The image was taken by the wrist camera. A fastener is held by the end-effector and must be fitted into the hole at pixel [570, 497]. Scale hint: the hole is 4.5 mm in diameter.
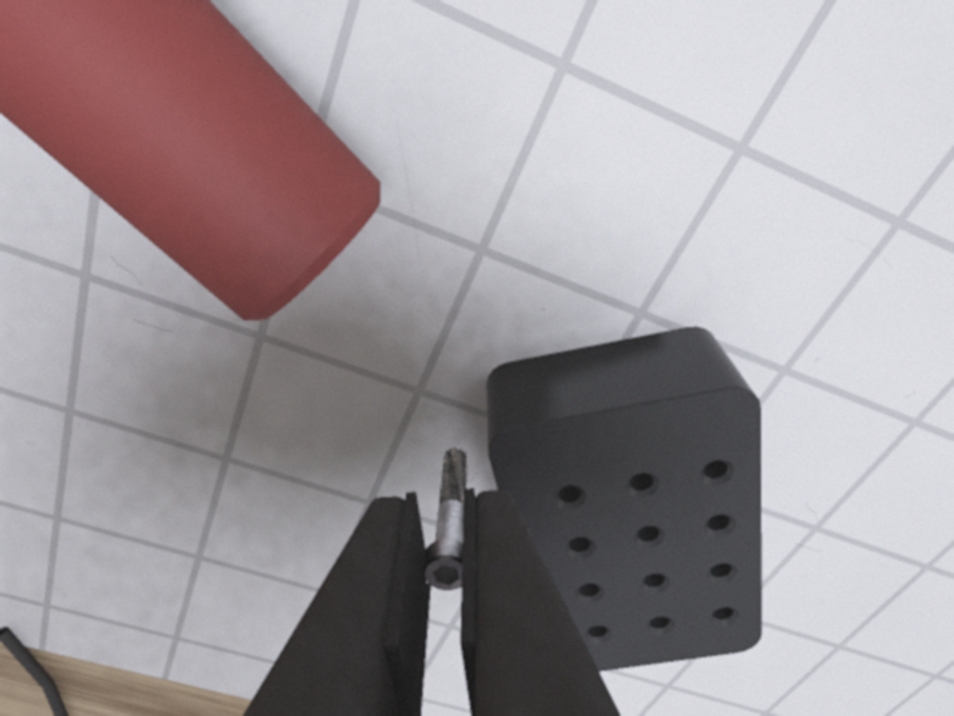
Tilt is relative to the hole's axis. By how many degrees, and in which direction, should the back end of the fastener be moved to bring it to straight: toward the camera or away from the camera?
3°, away from the camera

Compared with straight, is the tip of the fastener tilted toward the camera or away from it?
The tip is tilted 3° away from the camera.

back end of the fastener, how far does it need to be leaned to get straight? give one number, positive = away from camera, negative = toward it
+3°

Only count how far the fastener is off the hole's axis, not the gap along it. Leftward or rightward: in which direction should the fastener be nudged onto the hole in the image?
Rightward

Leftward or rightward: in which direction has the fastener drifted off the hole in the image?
Leftward

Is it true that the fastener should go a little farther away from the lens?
Yes

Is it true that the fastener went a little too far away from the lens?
No
